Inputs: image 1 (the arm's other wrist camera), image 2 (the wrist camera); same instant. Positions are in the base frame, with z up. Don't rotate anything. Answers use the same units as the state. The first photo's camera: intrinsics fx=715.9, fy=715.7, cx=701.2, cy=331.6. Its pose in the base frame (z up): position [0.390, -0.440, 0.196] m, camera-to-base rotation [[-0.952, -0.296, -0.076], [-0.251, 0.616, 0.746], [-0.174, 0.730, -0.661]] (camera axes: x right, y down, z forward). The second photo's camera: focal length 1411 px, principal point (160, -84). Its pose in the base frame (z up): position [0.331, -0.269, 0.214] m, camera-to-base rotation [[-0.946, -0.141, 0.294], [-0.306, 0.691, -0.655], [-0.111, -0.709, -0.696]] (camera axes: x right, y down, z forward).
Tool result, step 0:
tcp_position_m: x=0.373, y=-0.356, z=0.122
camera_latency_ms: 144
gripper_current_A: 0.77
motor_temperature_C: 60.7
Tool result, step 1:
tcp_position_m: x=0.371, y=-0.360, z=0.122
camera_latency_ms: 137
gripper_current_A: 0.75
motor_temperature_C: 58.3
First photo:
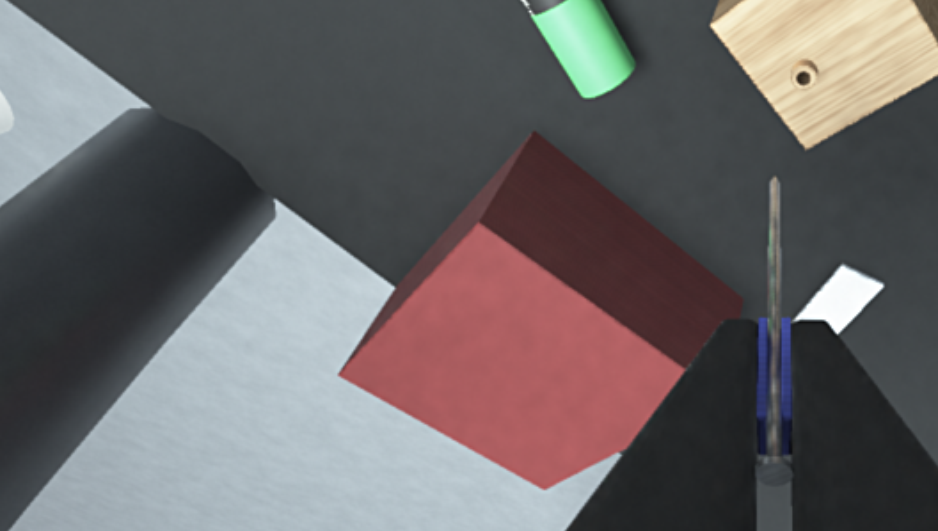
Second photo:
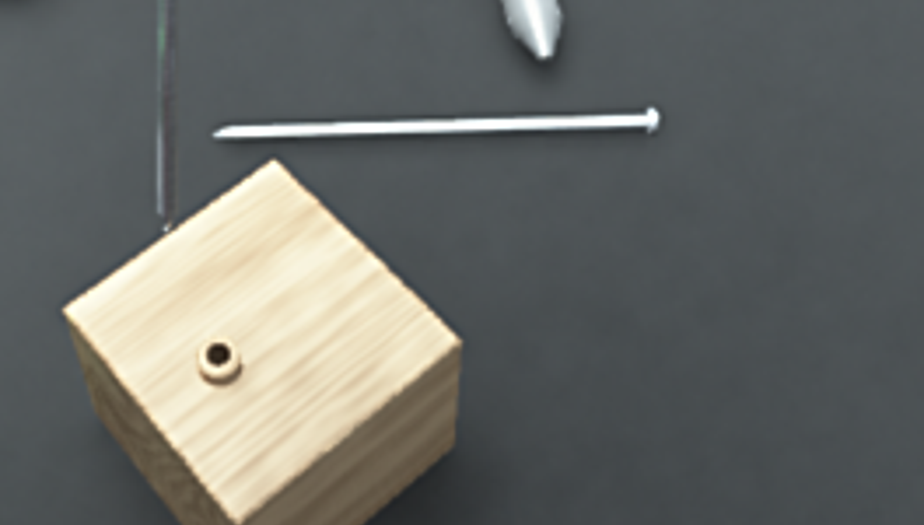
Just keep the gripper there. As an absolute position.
x=0.371, y=-0.360, z=0.122
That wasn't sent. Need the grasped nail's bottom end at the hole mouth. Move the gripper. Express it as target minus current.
x=-0.002, y=-0.004, z=-0.036
